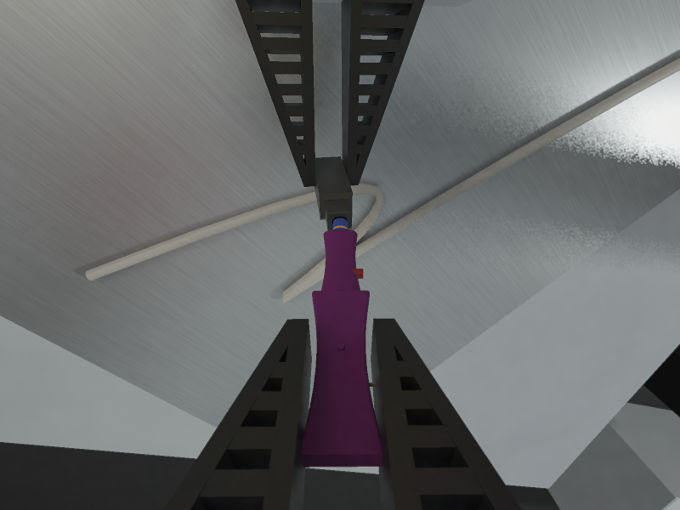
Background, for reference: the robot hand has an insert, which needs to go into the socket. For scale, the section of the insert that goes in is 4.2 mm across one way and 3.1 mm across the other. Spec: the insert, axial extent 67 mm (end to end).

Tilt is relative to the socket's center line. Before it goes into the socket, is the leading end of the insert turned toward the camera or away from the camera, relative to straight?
away

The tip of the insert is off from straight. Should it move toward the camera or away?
toward

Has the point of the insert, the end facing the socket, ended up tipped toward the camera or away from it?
Away from it

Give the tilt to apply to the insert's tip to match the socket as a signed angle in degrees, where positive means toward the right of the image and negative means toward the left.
-7°

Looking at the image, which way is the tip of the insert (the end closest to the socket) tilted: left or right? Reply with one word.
right

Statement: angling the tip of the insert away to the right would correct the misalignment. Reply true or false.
false
